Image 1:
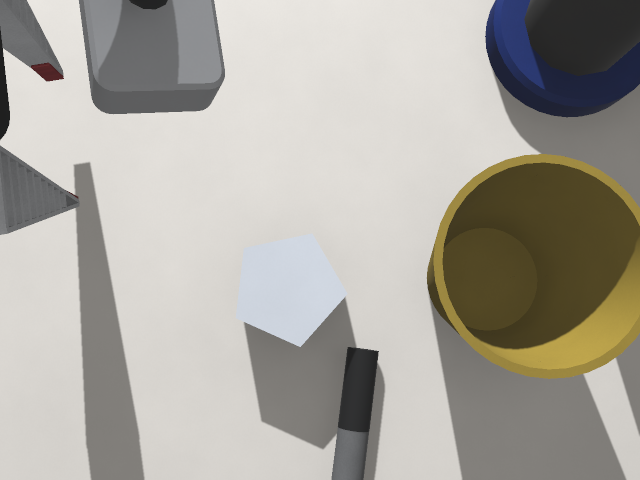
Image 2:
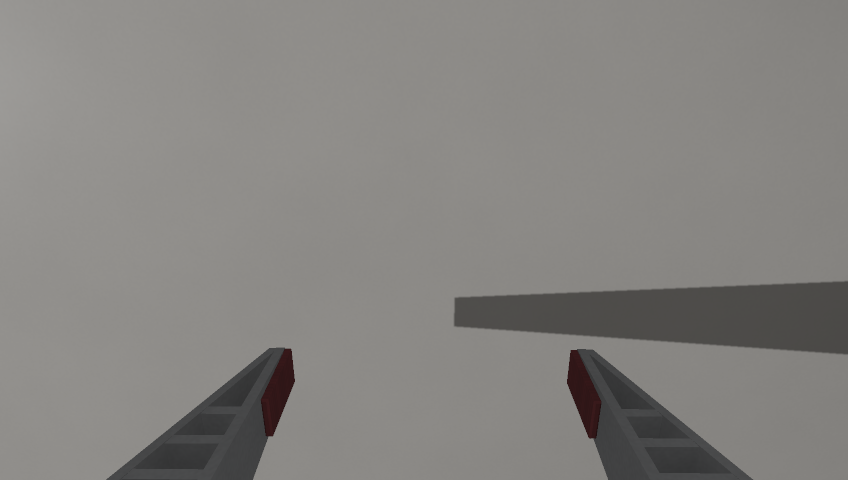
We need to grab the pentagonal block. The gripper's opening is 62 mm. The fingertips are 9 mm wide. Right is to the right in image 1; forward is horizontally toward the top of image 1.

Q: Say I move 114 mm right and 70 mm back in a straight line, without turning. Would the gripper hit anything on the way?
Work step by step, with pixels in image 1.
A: Path of the gripper's tip: [62, 138] to [286, 277]
Height above the table: 26 mm to 26 mm
After 94 mm, a finger hits the pentagonal block at [237, 307].
Answer: Yes.
